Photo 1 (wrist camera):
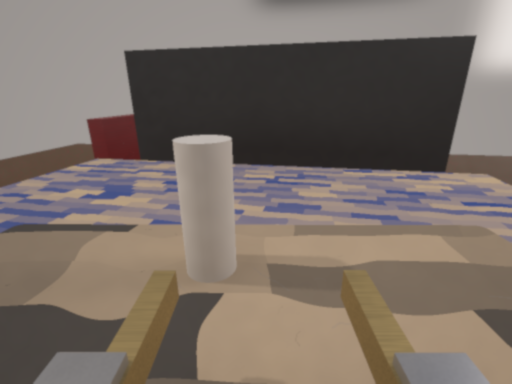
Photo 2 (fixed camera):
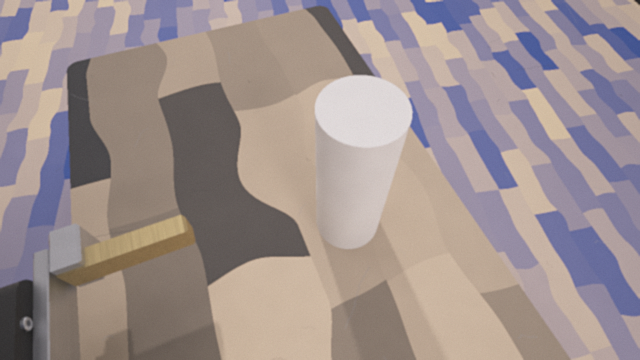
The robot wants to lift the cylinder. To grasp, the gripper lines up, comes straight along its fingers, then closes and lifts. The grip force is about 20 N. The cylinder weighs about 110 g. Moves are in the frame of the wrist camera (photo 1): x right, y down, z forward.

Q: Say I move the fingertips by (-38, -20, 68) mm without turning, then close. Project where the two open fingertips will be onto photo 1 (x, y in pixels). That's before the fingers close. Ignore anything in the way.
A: (150, 221) and (254, 220)

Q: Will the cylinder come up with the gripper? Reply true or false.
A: false

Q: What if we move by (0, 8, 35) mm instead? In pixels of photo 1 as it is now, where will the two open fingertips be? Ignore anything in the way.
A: (195, 275) and (322, 274)

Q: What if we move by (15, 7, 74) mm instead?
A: (228, 257) and (329, 257)

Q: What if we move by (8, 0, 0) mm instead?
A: (195, 282) and (358, 281)

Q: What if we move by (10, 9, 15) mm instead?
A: (206, 290) and (351, 289)
